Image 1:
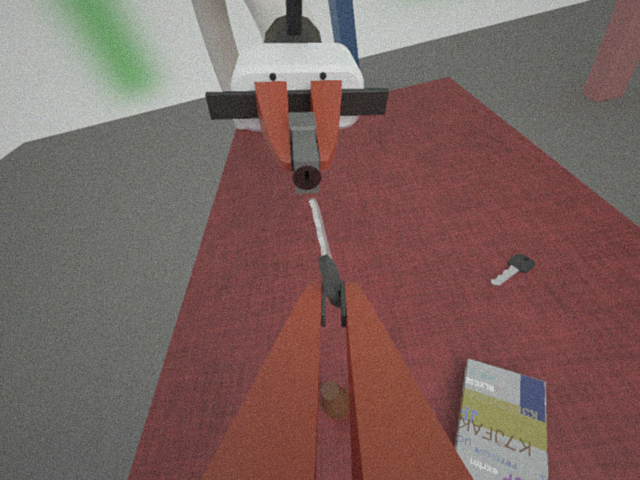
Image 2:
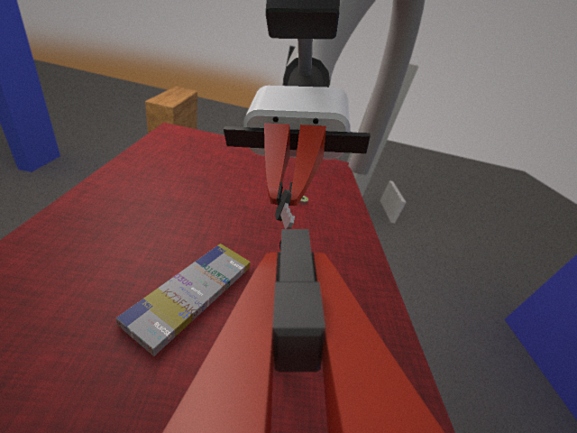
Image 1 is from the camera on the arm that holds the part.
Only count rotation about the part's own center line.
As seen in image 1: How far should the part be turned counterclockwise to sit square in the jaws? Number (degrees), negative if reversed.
-19
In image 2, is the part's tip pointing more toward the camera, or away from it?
toward
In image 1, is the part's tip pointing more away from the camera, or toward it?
away
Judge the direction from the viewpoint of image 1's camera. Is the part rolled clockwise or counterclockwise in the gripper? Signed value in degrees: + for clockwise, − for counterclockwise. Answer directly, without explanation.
-19
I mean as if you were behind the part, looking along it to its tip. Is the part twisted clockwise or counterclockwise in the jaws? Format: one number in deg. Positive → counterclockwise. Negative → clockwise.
19
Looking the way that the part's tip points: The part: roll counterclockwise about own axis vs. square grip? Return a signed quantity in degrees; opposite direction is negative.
19
